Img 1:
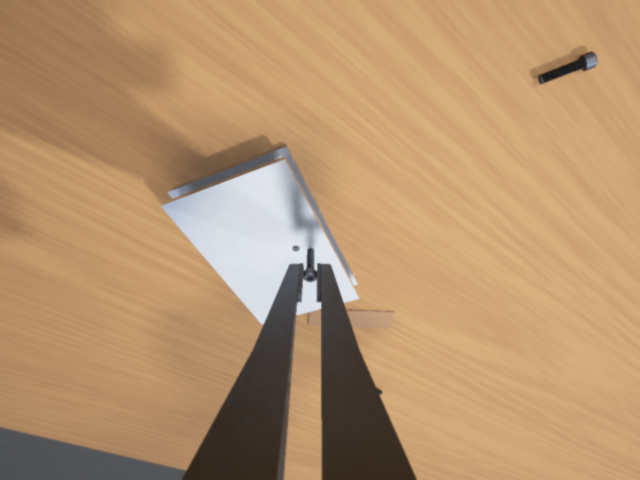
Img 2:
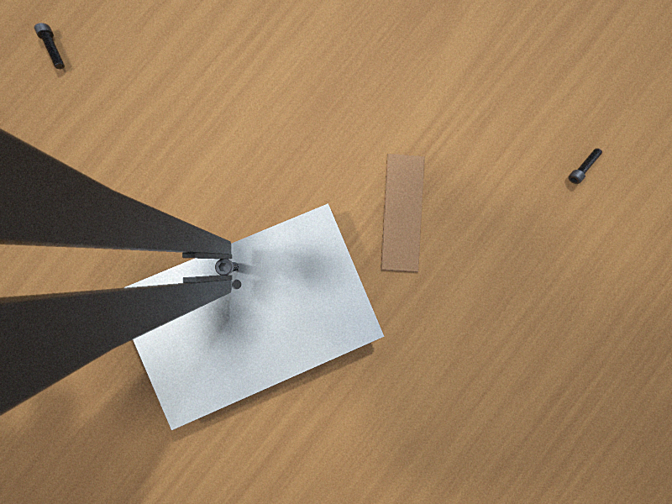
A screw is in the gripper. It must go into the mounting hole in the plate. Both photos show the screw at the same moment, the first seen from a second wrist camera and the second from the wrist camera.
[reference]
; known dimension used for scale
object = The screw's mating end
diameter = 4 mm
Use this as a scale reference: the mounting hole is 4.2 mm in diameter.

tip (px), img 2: (234, 266)
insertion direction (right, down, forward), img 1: [-0.01, -0.67, 0.74]
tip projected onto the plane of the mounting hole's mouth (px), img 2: (235, 266)
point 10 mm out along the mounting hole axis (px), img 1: (295, 262)
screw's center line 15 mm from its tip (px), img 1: (310, 272)

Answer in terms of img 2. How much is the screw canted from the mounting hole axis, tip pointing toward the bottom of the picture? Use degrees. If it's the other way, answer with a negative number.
0
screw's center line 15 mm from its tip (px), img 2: (225, 267)
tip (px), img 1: (310, 250)
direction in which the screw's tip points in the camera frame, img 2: [-0.05, 0.01, 1.00]

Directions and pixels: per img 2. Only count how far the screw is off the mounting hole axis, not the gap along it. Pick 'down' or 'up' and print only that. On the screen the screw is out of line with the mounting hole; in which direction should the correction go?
down

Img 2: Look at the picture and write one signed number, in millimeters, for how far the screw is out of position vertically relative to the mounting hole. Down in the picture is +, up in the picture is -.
-7.5 mm
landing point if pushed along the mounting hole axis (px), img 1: (310, 247)
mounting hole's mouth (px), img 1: (295, 248)
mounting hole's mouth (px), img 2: (236, 284)
